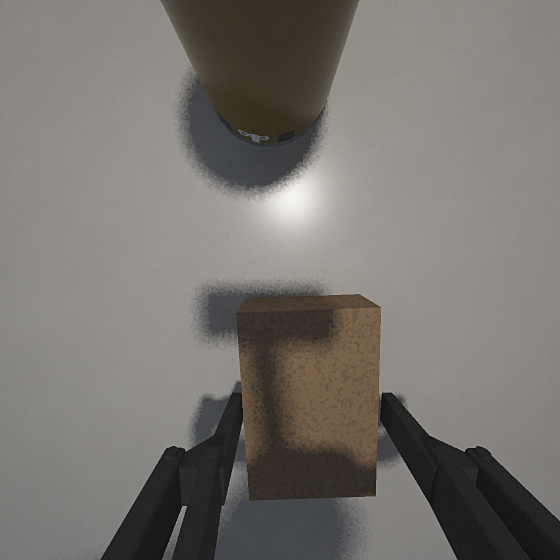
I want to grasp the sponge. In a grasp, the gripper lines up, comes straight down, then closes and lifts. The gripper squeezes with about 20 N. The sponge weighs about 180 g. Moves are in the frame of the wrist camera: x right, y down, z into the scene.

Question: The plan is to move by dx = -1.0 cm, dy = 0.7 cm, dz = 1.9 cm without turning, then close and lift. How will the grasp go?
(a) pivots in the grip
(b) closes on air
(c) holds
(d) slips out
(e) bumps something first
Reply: e

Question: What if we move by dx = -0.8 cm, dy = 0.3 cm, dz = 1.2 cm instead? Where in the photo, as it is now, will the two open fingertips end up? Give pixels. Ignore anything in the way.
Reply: (232, 400) and (358, 400)

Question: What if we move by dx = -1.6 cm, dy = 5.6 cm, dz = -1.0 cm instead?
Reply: (209, 526) and (358, 526)

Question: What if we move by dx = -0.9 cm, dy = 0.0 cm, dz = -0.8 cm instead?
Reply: (223, 415) and (370, 415)

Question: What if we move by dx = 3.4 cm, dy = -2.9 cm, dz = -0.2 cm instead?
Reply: (305, 355) and (446, 355)

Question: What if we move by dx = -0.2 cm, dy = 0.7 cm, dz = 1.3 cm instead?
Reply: (242, 406) and (368, 406)
